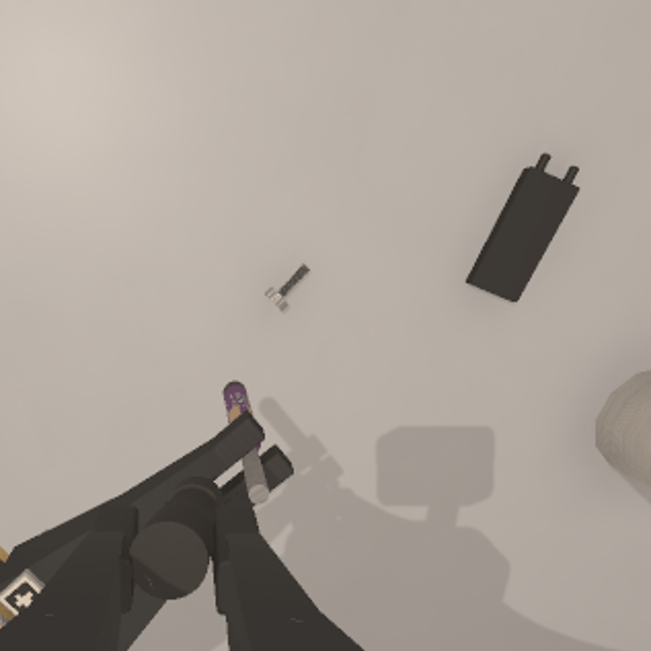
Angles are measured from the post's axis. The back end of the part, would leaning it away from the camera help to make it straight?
Yes
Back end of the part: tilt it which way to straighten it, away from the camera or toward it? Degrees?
Away from the camera, 13°
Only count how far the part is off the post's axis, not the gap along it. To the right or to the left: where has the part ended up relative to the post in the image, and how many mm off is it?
To the left, 19.3 mm
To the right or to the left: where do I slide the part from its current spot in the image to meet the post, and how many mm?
To the right, 19.3 mm
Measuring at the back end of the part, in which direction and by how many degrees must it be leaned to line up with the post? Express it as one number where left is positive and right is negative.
-3°
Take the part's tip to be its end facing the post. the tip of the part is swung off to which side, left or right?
right
